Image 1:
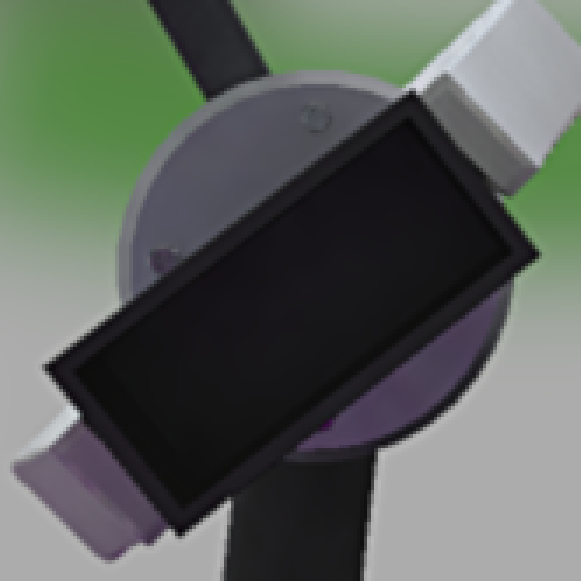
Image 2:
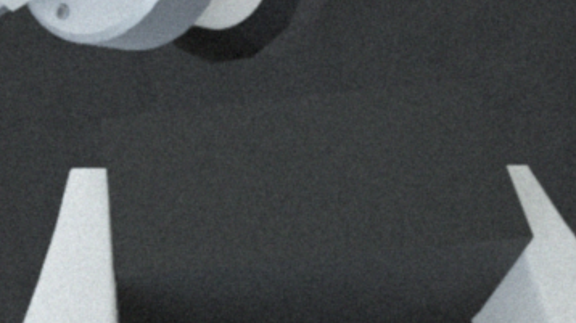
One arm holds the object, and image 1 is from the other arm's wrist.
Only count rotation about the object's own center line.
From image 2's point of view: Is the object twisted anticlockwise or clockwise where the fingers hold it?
anticlockwise
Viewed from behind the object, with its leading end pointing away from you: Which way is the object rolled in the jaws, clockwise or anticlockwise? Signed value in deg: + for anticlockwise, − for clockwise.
6.4
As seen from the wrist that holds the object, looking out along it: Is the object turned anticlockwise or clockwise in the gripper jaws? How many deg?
anticlockwise, 6.4°
